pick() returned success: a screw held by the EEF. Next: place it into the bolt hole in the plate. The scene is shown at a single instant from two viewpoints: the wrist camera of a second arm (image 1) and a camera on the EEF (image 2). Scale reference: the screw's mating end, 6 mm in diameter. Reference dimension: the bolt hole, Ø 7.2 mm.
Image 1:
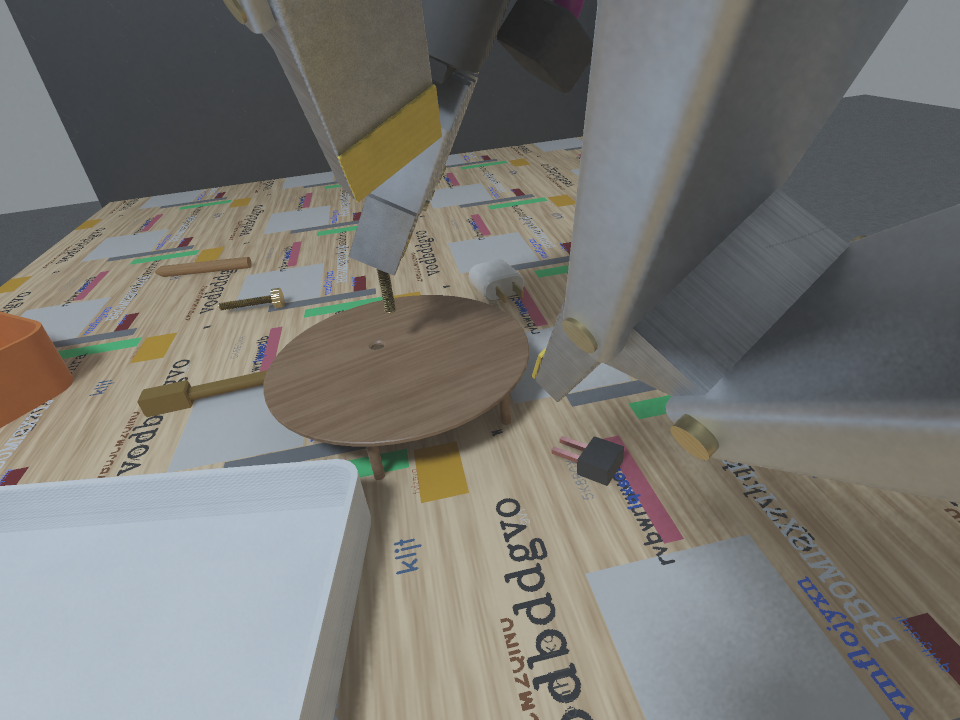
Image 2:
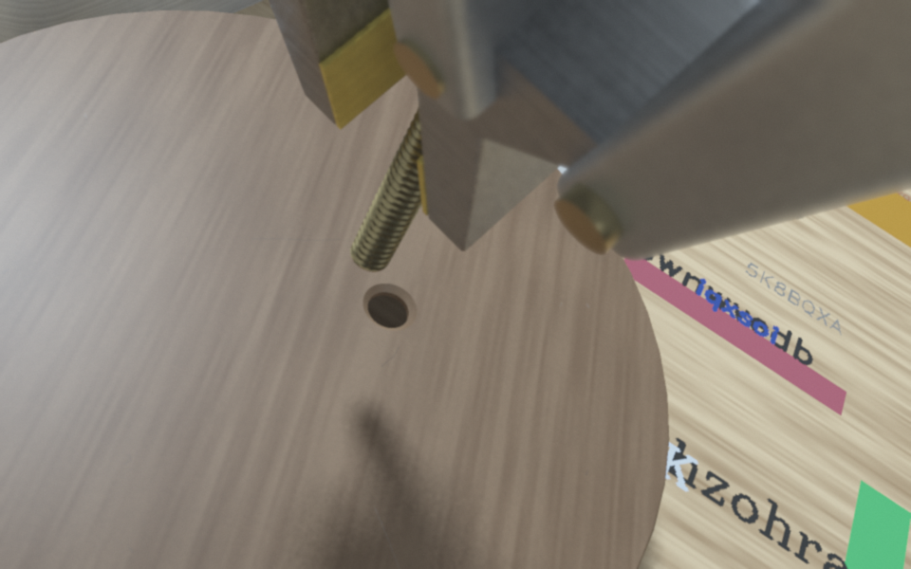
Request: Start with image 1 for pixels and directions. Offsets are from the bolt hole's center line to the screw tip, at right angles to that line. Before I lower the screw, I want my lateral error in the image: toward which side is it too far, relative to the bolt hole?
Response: The right.
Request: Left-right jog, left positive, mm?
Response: 10 mm
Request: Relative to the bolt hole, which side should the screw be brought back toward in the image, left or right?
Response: Left
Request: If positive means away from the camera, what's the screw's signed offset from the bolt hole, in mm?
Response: -5 mm
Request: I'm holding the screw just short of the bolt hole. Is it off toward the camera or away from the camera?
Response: It's off toward the camera.
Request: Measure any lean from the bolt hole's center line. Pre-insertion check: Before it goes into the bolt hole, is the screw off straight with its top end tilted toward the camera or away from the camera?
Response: Its top end is tilted 2° away from the camera.
